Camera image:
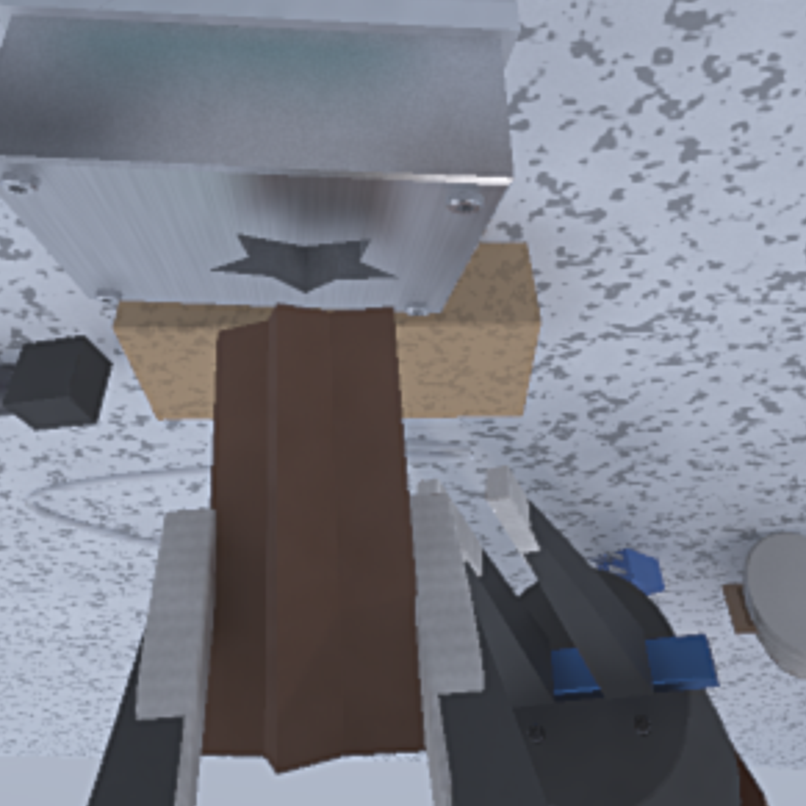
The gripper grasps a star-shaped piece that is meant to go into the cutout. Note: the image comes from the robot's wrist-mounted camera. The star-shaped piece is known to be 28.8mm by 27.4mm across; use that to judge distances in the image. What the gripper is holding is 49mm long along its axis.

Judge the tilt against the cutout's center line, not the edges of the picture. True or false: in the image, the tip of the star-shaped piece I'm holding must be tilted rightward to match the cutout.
True

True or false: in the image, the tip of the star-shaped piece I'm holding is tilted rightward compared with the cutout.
False

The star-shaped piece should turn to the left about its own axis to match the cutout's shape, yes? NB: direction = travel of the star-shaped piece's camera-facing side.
yes

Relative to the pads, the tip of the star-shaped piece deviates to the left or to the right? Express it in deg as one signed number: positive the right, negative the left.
0
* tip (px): [313, 325]
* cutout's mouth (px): [304, 264]
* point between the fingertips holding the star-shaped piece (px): [309, 524]
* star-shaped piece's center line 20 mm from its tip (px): [317, 472]
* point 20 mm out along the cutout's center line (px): [295, 400]

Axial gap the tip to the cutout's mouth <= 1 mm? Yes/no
no
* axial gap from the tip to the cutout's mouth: 9.1 mm
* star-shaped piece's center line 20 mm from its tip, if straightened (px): [305, 472]
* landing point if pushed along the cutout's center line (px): [316, 267]
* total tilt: 5°
